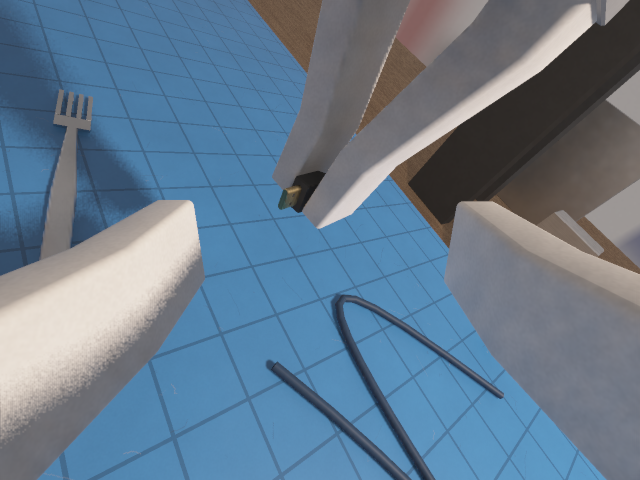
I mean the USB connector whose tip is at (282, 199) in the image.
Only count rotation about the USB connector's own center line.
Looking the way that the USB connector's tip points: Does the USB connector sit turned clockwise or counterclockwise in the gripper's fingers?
clockwise
